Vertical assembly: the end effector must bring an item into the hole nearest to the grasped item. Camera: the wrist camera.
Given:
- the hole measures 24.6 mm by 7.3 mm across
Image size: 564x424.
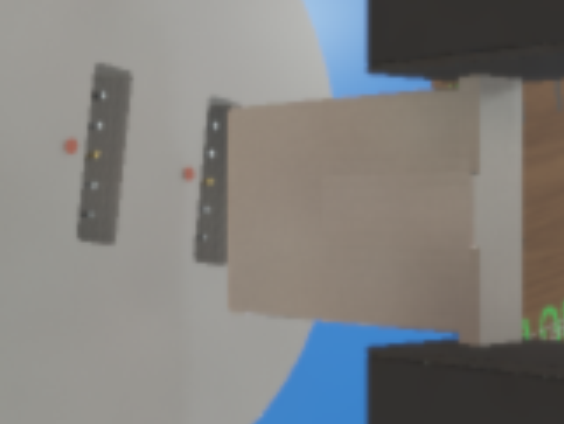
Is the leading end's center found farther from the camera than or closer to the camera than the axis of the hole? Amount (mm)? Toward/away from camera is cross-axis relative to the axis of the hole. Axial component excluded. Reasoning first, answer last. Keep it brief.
Leading end at (245,210), hole at (105,154)
Gap along the axis ≈ 24.0 mm
Pushed straight in, it lands at (97,211)
Its miss has a component of 9.9 px closer to the camera
Scale that way ≈ 5.33 px/mm
Offset = 9.9 / 5.33 = 1.9 mm
Answer: 1.9 mm closer
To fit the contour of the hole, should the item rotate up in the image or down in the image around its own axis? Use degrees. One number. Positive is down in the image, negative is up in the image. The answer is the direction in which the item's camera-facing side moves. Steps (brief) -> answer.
Across its leading end, its midline runs from (245,311) to (245,108)
Matched to the hole, that would run from (235,311) to (255,110)
So it's rolled about 8° down in the image
Answer: -8
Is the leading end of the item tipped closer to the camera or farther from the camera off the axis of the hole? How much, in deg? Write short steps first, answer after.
If it were straight, the item would be seen about 52° from end-on
It's seen about 52° from end-on
Its rear end leans 52 - 52 = 0°
Answer: 0 degrees
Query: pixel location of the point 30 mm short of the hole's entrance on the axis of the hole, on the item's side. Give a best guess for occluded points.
(298,141)
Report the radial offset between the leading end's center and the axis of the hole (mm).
7.9
